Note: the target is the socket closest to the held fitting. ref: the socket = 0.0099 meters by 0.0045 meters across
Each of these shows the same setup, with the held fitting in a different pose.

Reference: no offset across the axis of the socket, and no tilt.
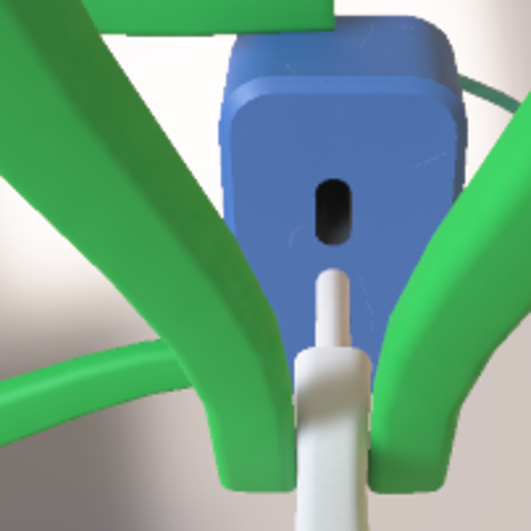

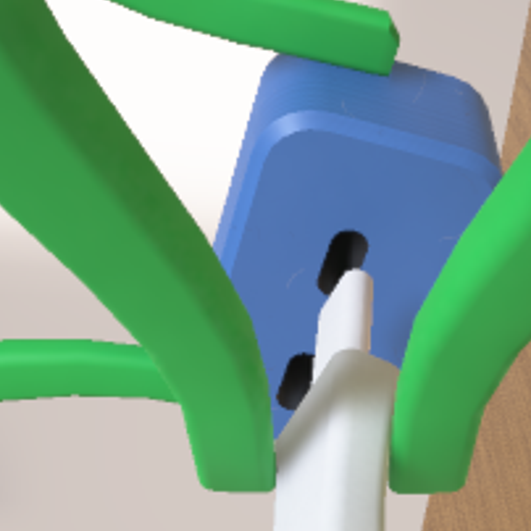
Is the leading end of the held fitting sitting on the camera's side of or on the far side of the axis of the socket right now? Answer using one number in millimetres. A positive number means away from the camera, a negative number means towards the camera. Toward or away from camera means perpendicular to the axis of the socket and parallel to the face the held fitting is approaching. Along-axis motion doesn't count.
-1
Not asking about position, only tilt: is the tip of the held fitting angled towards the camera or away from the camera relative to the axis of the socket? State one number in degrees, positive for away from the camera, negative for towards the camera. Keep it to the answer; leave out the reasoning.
-1
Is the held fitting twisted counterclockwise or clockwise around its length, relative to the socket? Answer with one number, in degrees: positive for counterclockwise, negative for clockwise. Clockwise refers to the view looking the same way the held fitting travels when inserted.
-10
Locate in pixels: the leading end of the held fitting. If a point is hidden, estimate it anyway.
(346, 298)

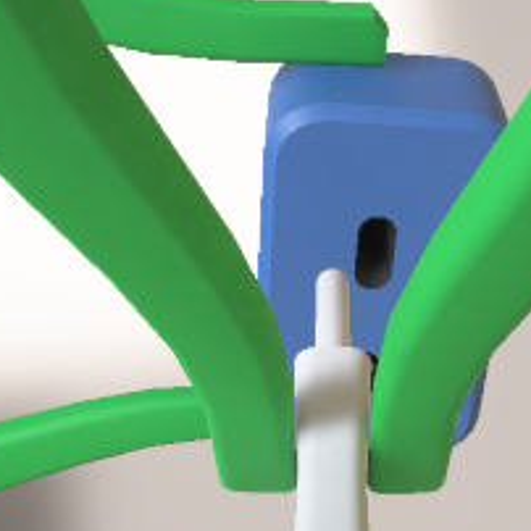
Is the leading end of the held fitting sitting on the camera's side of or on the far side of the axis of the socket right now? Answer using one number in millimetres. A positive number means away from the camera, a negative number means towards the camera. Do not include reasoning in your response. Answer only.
0
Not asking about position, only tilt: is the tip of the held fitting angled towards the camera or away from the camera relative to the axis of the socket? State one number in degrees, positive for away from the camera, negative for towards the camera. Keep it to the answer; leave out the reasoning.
-5
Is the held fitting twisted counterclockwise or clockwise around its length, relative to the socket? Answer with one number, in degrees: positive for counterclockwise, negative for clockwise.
4
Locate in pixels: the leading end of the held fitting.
(333, 300)

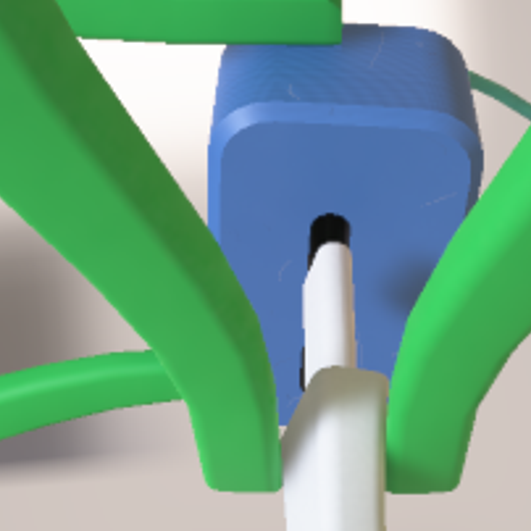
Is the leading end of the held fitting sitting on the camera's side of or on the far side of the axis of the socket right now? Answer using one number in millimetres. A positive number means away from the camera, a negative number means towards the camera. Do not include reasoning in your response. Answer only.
-3
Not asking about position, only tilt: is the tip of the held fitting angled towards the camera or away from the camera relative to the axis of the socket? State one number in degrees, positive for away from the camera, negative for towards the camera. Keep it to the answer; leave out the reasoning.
-11
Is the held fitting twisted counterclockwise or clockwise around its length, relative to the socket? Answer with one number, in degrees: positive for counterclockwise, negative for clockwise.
-12
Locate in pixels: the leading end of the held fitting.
(327, 268)

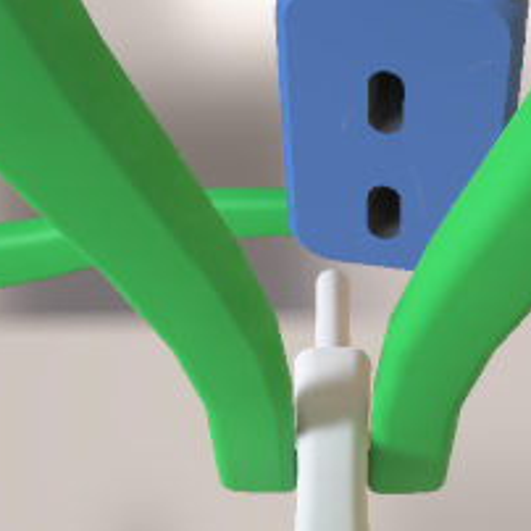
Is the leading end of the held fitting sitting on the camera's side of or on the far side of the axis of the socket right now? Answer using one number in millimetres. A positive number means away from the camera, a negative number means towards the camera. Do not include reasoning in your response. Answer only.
6
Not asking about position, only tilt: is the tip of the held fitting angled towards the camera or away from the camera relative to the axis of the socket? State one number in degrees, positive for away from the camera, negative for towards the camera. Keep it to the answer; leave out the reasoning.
13
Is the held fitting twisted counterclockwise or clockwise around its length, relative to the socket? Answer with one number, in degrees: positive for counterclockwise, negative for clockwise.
0
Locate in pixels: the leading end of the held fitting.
(333, 300)

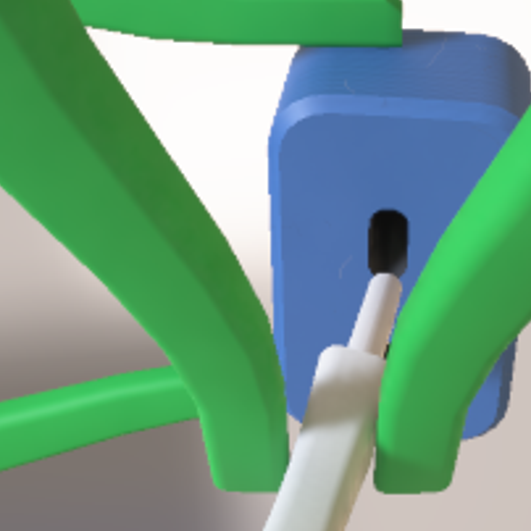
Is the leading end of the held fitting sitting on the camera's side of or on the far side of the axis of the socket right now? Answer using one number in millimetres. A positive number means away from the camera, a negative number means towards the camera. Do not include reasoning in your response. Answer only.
3
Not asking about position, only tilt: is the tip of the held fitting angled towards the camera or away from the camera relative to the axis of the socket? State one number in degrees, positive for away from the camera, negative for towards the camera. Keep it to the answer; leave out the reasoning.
-1
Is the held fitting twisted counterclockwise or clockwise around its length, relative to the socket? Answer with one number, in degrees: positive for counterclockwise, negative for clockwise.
-9
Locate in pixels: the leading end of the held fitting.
(382, 303)

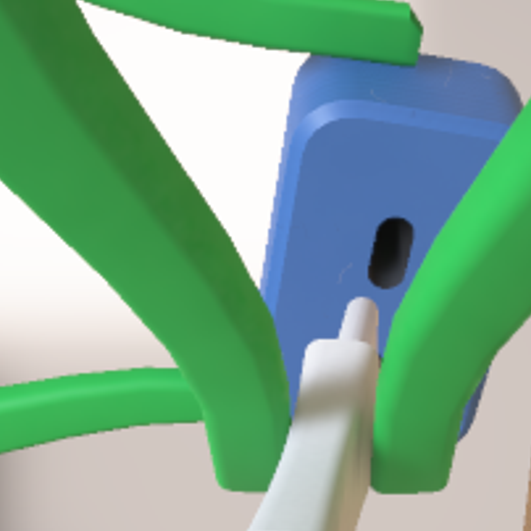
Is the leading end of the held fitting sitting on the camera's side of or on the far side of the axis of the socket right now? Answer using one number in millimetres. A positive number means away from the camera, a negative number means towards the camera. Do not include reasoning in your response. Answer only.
5
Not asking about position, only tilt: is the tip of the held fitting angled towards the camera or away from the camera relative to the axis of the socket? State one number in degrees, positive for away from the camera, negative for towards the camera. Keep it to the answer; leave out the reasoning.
8
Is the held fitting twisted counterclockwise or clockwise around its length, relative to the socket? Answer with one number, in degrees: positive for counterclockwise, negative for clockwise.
10
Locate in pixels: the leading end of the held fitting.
(362, 331)
